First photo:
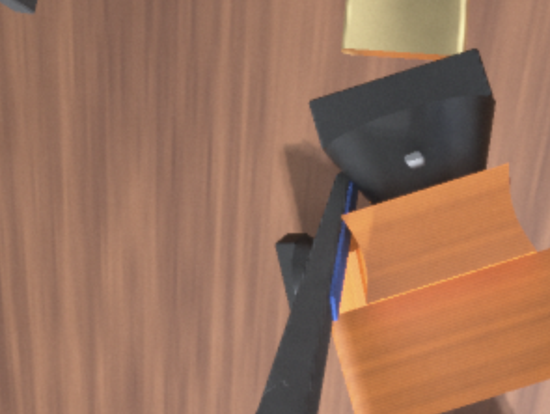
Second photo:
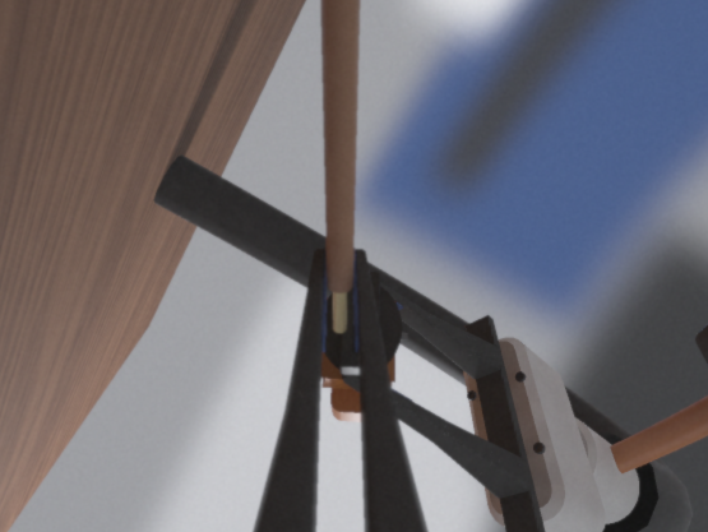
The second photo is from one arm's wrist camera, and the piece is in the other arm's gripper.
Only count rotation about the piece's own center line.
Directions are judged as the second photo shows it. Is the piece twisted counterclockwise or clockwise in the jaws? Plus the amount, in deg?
clockwise, 4°

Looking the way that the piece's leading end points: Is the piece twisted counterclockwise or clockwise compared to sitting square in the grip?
counterclockwise

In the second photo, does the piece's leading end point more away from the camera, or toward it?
toward

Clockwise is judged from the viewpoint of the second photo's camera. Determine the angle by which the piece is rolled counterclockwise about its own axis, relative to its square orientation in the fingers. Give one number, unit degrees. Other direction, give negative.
-4
